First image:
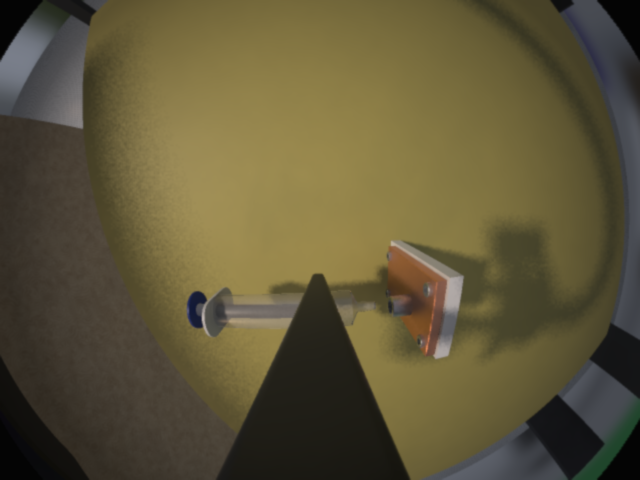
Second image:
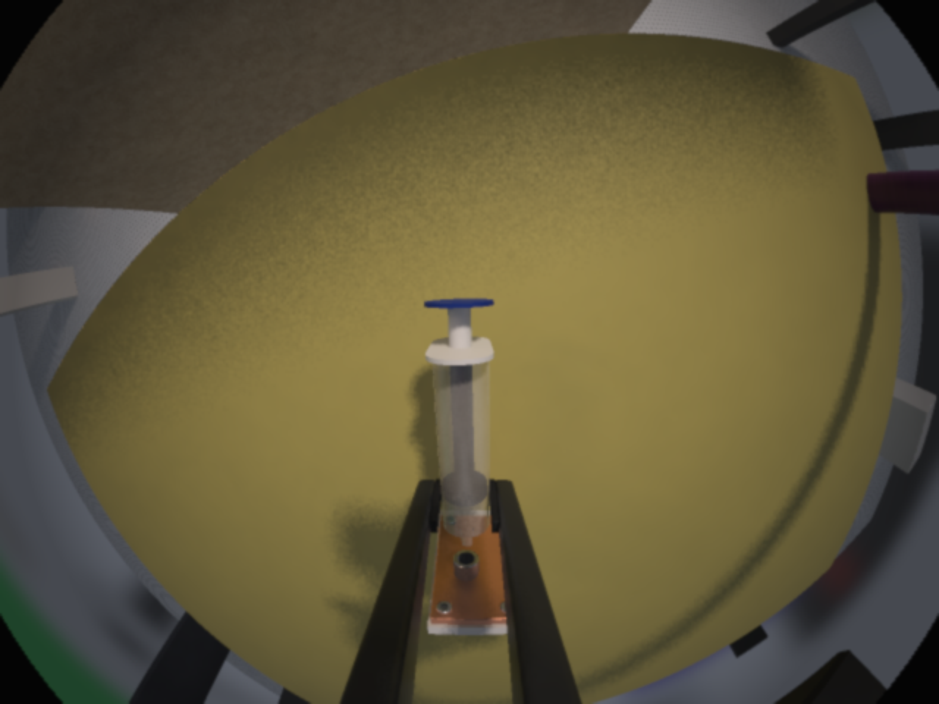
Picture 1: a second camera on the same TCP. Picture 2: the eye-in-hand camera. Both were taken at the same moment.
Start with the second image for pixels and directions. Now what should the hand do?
Shift the held syringe 2.7 mm to the near side. Then slide it straight in.
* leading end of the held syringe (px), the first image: [374, 305]
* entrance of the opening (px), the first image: [390, 307]
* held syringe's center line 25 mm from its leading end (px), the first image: [327, 309]
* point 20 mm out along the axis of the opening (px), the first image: [352, 310]
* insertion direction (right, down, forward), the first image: [1.00, -0.06, -0.01]
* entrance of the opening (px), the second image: [466, 558]
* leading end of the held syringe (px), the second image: [467, 543]
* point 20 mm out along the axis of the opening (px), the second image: [465, 527]
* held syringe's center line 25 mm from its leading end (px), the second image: [465, 499]
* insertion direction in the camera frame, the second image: [0.00, 0.97, 0.25]
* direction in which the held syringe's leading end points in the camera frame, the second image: [0.02, 0.98, 0.22]
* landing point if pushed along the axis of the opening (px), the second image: [467, 553]
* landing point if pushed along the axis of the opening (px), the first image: [388, 304]
